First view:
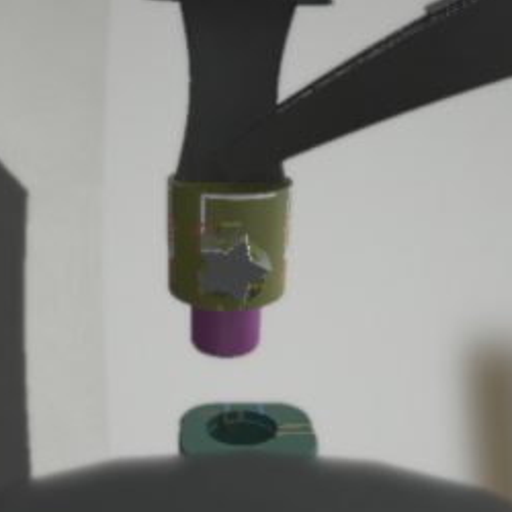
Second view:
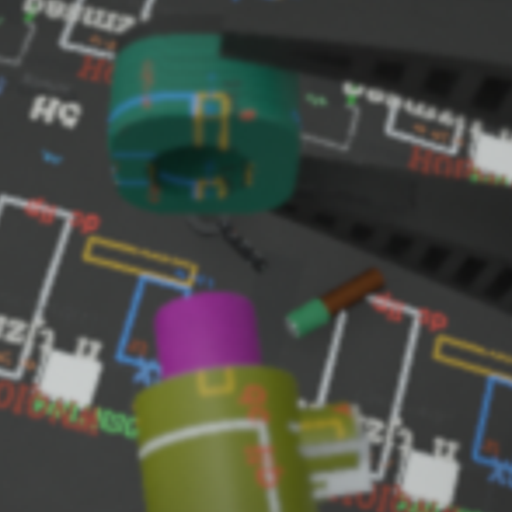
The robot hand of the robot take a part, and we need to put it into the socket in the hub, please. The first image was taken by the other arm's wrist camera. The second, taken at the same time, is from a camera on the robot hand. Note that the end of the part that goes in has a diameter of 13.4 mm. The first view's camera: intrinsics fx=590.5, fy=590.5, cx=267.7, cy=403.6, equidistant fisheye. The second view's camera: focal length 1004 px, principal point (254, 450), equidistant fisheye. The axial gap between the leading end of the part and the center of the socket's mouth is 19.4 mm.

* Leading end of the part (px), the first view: (225, 341)
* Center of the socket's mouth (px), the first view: (241, 427)
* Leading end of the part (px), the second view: (203, 311)
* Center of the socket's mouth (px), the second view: (199, 173)
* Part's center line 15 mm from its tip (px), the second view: (218, 418)
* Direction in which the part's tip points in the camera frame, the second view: [-0.14, -0.96, 0.23]
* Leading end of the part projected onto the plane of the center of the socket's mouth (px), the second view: (205, 185)
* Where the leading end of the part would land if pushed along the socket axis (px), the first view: (224, 429)

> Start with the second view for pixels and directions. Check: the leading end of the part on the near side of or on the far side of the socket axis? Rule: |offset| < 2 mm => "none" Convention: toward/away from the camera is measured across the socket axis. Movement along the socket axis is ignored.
Far side

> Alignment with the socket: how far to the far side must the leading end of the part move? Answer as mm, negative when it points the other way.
-3.6

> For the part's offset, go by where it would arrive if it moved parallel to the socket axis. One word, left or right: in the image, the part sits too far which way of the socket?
right

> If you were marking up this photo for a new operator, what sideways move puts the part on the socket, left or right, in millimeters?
Left, 0.8 mm

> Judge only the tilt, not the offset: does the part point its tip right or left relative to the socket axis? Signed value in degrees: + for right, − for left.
-8
